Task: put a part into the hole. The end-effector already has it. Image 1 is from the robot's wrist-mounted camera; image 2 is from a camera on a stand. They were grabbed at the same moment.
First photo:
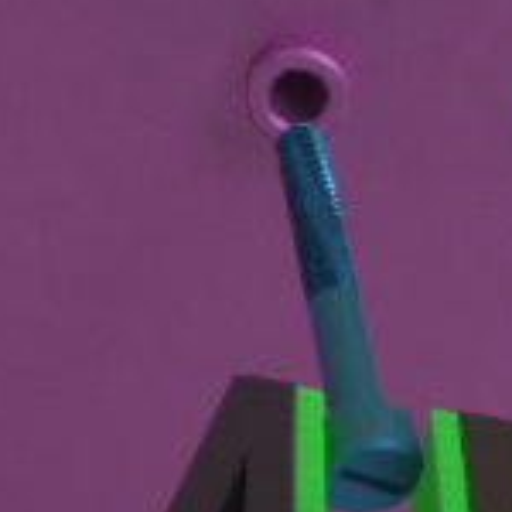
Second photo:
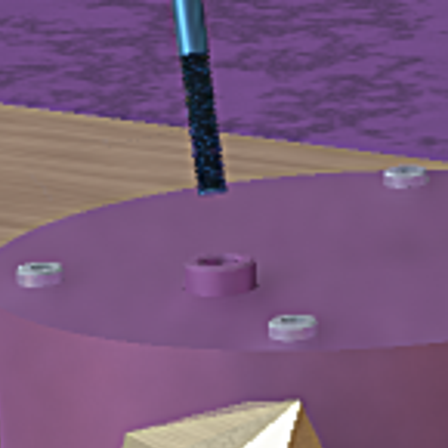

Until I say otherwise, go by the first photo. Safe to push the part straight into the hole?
No. Swing the part's rear end 9° left and 18° to the near side, pivoting on its tip. Then push it straight in.

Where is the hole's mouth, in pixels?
[297, 99]

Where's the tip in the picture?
[298, 140]

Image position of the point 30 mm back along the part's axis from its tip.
[363, 448]

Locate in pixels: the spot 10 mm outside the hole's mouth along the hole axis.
[296, 152]

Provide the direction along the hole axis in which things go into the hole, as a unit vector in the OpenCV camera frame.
[0.00, -0.24, 0.97]

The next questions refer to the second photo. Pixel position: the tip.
[212, 193]

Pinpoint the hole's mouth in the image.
[219, 259]

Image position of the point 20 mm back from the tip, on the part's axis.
[191, 33]

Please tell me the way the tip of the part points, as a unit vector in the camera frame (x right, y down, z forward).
[0.13, 0.99, 0.01]

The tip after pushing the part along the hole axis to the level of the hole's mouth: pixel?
[217, 260]

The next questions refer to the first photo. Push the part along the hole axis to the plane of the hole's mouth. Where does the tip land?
[299, 96]
